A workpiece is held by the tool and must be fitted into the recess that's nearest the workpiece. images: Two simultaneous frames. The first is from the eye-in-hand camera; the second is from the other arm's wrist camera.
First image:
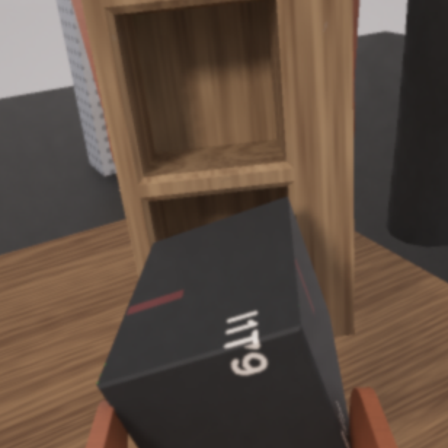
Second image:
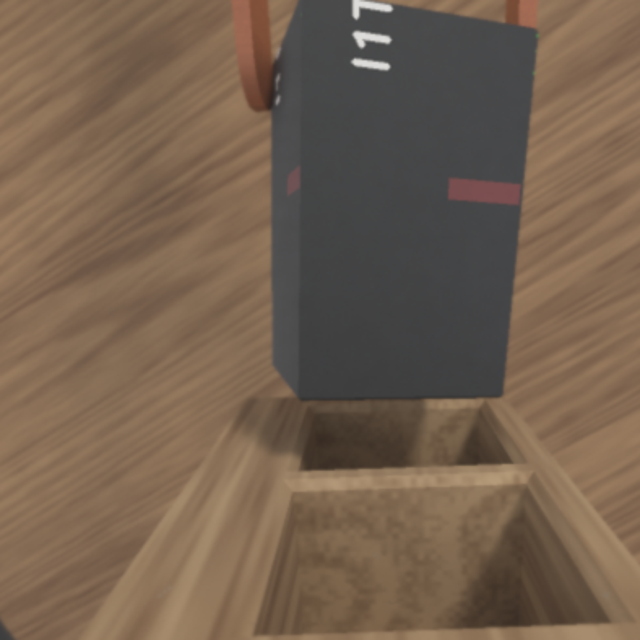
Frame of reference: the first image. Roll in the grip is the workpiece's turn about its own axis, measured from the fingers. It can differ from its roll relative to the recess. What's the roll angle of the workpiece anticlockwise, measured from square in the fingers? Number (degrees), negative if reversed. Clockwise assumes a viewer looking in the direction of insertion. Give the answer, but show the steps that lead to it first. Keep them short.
Across its tip, its midline runs from [184, 299] to [308, 259]
Square in the fingers, that would run from [178, 280] to [311, 279]
So it's rolled about 19° anticlockwise
Answer: 19

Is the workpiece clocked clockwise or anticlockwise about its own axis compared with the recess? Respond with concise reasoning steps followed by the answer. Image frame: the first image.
Across its tip, its midline runs from [184, 299] to [308, 259]
Matched to the recess, that would run from [179, 284] to [311, 275]
So it's rolled about 15° anticlockwise
Answer: anticlockwise

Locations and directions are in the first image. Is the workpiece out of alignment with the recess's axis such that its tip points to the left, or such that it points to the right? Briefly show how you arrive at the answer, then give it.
Tip at [244, 279]
50 mm back along its center line: [238, 371]
If it were straight, that would be at [251, 359]
The difference has a component of 13.4 px to the left
At about 3.81 px/mm, that's 13.4 / 3.81 = 3.5 mm
Its rear end leans asin(3.5 / 50) = 4° that way, so its tip points to the right
Answer: right

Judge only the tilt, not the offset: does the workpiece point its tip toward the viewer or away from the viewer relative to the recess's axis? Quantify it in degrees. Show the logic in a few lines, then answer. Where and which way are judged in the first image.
If it were straight, the workpiece would be seen about 25° from end-on
It's seen about 29° from end-on
Its rear end leans 29 - 25 = 4° away from the viewer, so its tip points toward the viewer
Answer: toward, 4°

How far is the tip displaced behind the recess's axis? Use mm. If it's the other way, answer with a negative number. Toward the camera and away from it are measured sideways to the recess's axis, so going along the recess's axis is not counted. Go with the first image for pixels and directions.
2.1

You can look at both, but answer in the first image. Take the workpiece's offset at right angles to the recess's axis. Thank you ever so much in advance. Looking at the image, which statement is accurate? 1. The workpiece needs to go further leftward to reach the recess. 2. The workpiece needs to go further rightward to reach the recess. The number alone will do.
1
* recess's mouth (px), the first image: [226, 261]
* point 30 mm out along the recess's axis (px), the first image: [226, 298]
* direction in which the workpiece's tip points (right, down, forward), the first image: [0.03, -0.53, 0.85]
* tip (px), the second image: [376, 381]
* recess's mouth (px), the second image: [401, 429]
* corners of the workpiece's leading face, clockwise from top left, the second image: [274, 367], [428, 367], [498, 398], [301, 401]
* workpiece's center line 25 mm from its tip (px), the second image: [380, 278]
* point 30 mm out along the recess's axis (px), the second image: [398, 309]
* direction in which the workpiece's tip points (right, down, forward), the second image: [-0.04, 0.96, 0.26]
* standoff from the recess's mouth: 12.2 mm
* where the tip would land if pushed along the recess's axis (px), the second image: [377, 427]
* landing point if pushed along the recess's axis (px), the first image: [243, 265]
